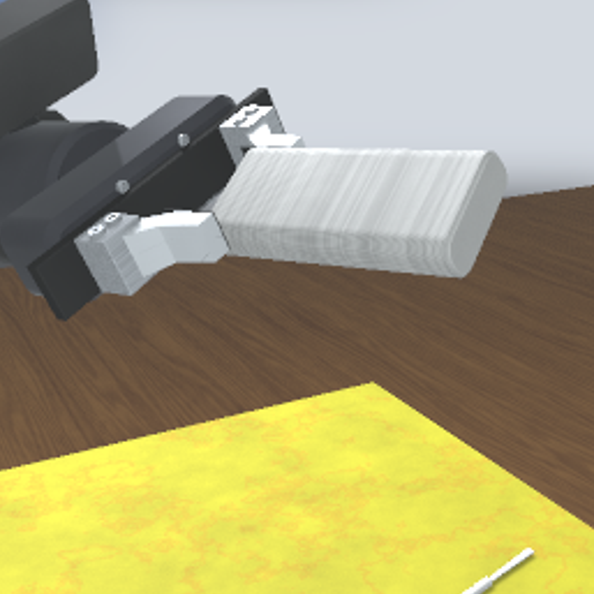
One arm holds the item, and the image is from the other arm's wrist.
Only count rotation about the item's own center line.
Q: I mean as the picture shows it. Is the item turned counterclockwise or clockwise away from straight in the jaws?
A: counterclockwise
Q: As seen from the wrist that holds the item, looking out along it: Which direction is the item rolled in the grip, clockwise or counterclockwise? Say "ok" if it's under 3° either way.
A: clockwise
